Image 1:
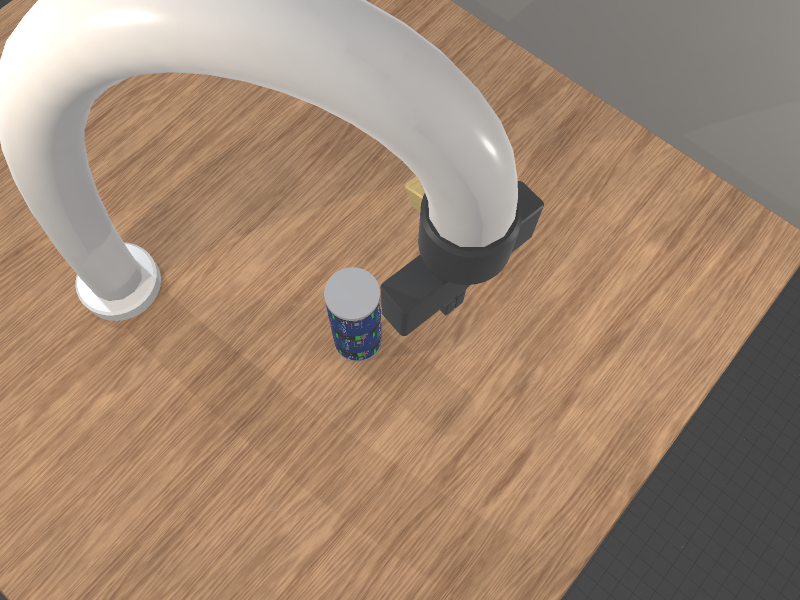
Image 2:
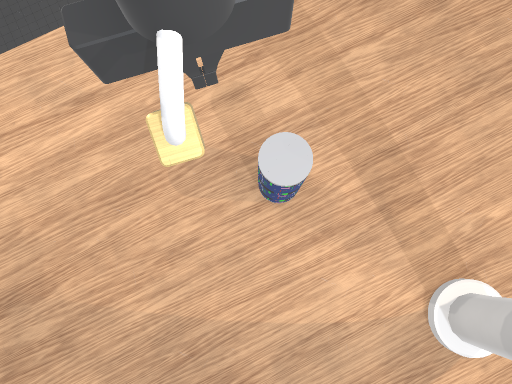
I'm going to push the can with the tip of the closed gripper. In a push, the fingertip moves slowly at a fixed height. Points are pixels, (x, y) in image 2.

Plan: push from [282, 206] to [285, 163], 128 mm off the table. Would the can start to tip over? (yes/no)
yes
